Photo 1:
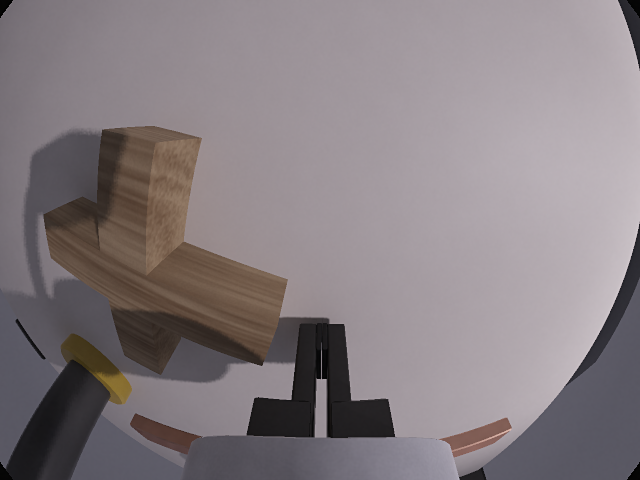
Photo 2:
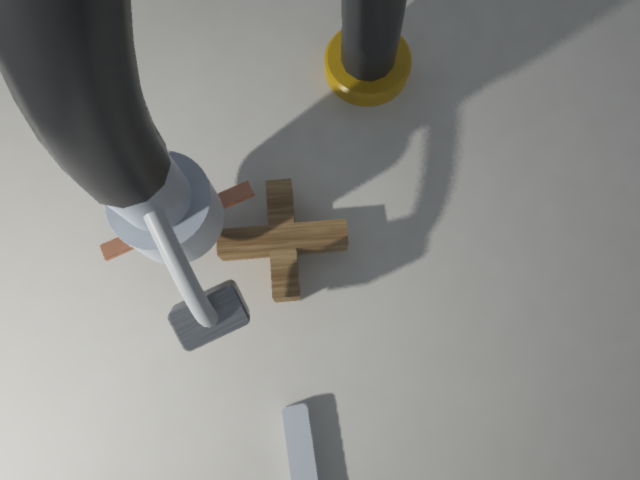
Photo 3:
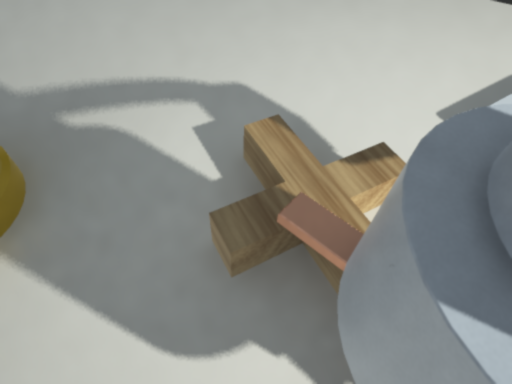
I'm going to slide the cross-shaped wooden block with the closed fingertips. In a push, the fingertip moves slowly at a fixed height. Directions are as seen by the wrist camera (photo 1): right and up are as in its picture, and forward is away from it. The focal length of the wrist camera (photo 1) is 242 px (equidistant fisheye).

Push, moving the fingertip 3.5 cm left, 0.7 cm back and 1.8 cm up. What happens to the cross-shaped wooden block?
It slides along with almost no turn.

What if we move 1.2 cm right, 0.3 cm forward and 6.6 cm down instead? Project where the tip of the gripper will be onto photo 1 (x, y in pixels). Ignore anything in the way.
(343, 433)
